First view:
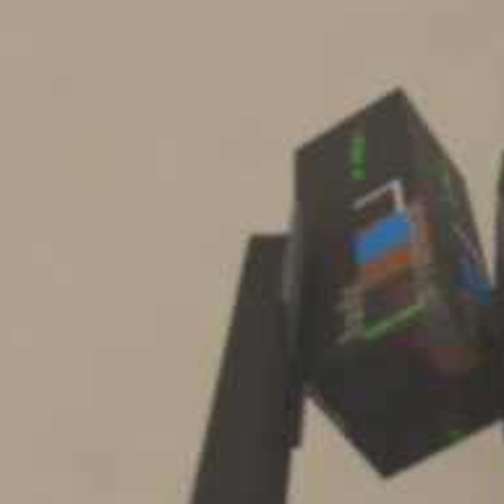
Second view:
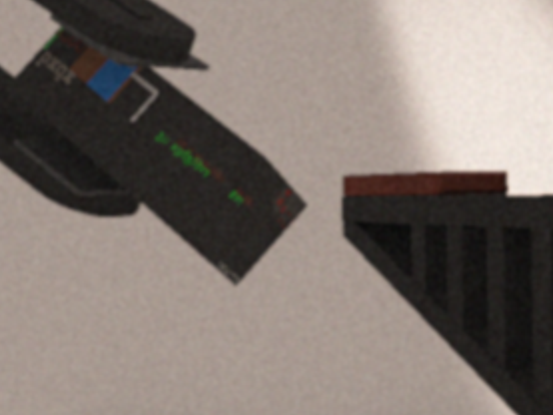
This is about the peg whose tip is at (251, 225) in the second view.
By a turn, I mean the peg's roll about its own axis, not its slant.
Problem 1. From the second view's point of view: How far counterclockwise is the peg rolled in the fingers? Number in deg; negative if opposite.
-31
